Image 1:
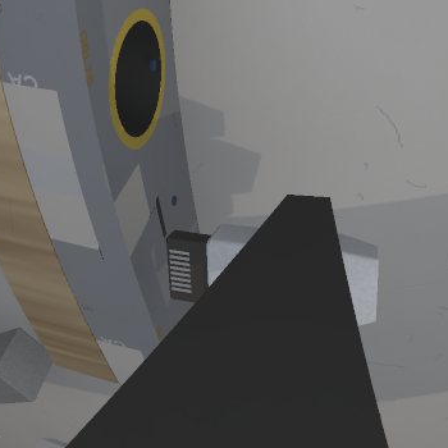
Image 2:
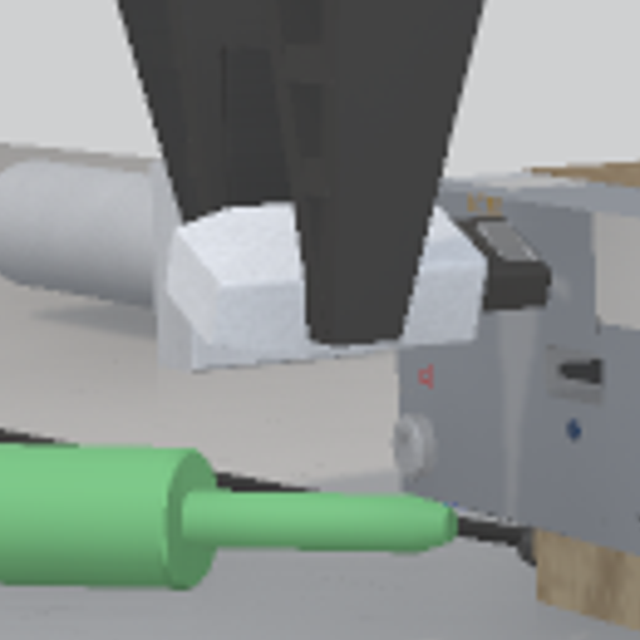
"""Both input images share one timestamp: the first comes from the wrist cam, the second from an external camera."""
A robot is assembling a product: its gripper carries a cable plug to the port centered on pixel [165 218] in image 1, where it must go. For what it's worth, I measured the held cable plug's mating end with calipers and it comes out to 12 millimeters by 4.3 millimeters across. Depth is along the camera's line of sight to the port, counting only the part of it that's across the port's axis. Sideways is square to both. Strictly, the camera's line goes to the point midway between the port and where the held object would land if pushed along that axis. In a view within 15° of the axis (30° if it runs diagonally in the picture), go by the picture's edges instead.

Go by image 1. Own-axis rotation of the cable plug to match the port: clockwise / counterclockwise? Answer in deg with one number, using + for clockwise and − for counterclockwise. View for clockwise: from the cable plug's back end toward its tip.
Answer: -23

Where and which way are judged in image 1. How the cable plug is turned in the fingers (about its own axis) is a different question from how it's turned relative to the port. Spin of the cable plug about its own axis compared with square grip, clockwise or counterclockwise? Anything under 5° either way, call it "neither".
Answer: Clockwise

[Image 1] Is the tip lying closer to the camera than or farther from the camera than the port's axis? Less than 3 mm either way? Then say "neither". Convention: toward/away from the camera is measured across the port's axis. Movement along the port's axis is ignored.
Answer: Closer

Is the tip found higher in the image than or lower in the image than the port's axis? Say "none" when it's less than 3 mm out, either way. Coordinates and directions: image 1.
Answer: Lower

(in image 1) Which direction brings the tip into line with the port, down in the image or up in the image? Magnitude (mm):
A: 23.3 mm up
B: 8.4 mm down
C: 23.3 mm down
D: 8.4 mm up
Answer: D

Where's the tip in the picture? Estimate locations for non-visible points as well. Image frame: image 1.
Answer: (171, 264)

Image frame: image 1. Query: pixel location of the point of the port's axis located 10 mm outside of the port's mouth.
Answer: (215, 225)

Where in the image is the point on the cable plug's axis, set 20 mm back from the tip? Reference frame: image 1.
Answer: (287, 278)

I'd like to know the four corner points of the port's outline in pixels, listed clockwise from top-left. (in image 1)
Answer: (163, 184), (174, 233), (167, 250), (155, 200)

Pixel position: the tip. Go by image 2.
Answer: (524, 260)

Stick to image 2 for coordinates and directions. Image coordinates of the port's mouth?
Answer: (573, 375)

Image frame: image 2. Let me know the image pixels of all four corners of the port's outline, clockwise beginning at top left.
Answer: (543, 343), (602, 354), (604, 407), (545, 394)

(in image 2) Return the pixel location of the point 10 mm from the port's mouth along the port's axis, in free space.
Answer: (480, 383)

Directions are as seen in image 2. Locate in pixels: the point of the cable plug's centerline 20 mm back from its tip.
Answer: (335, 275)

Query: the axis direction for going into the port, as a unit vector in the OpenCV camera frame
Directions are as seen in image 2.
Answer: [0.90, -0.08, 0.43]

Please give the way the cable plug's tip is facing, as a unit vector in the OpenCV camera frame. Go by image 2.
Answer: [0.90, -0.08, 0.43]

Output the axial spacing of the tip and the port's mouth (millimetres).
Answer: 4.9

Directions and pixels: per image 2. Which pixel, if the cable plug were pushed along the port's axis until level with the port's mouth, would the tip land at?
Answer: (569, 257)

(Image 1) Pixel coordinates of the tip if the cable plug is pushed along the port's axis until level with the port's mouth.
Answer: (145, 259)
